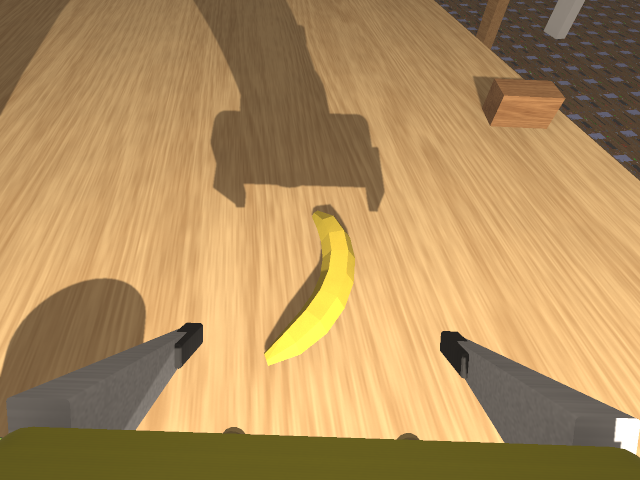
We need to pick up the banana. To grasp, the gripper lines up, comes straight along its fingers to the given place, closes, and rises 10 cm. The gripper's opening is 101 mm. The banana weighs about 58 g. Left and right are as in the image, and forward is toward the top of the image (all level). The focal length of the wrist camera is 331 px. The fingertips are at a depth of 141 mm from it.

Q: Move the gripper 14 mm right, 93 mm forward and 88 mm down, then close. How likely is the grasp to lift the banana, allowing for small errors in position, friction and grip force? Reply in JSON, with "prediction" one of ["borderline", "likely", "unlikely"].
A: {"prediction": "borderline"}
